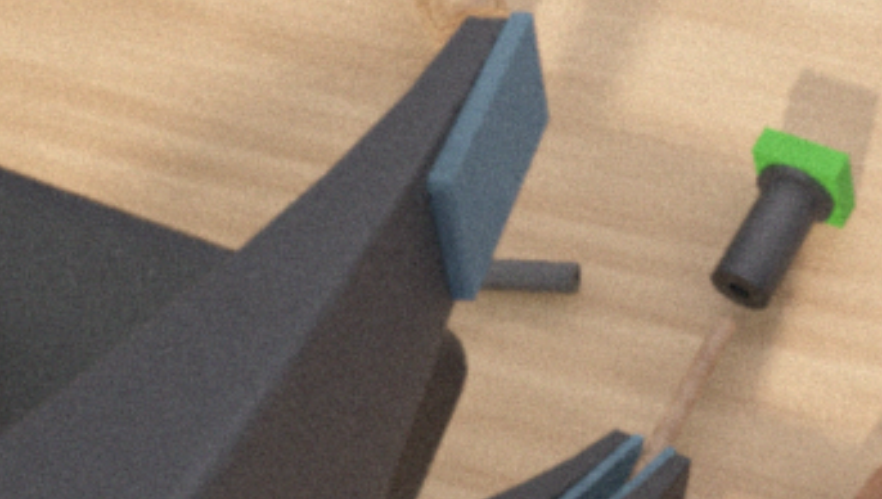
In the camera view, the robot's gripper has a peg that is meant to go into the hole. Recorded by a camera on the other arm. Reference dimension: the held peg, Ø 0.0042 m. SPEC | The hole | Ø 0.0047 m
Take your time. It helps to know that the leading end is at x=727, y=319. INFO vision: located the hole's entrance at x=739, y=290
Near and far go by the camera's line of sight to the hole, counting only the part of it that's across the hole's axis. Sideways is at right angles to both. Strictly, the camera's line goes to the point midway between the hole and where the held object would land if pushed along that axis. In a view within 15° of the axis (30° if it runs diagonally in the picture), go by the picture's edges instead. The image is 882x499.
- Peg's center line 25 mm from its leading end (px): x=666, y=432
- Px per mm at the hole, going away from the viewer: 2.2
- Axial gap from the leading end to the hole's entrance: 5.2 mm
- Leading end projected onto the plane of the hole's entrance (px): x=740, y=296
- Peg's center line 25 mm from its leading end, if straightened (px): x=662, y=432

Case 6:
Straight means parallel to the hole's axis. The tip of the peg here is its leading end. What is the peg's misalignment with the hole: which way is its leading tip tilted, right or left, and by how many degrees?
Left, 2 degrees

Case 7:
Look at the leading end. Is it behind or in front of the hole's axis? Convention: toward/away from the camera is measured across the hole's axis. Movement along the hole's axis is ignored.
Behind

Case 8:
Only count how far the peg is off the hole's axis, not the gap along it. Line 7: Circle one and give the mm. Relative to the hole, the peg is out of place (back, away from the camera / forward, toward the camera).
Back, away from the camera, 2.2 mm
